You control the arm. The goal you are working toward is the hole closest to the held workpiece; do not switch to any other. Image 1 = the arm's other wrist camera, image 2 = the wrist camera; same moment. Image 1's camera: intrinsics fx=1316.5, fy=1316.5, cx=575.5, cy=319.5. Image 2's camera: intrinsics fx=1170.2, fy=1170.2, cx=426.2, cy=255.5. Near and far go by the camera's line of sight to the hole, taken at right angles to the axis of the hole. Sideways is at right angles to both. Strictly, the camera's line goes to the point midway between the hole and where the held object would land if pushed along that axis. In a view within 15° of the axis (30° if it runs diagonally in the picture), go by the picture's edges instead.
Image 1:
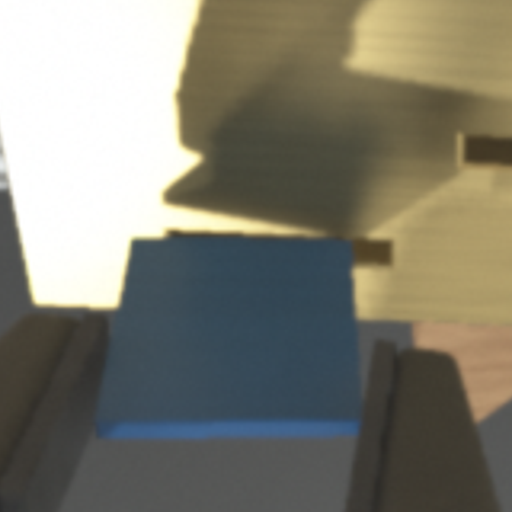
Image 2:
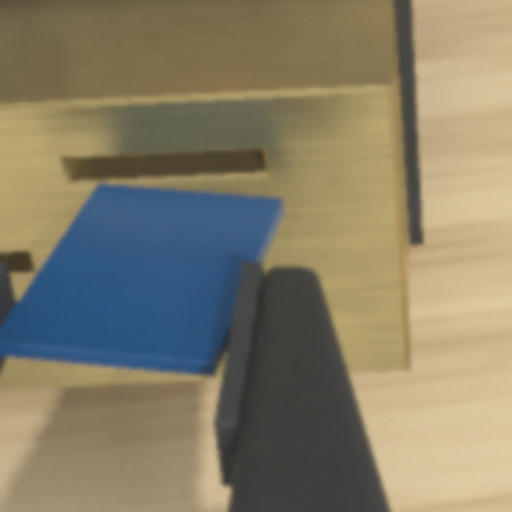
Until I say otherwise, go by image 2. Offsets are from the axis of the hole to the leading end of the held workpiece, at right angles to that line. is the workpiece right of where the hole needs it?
yes
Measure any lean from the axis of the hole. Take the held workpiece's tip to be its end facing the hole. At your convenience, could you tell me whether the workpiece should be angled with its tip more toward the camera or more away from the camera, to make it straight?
Away
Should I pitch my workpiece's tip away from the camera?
Yes.
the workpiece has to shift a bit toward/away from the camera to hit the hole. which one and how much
toward, 1.1 mm
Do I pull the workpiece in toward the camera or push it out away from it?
Pull it in toward the camera, 1.1 mm.
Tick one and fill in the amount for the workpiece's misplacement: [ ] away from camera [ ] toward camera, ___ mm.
Away from camera, 1.1 mm
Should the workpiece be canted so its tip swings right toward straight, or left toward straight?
Left
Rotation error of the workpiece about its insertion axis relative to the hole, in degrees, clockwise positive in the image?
+3
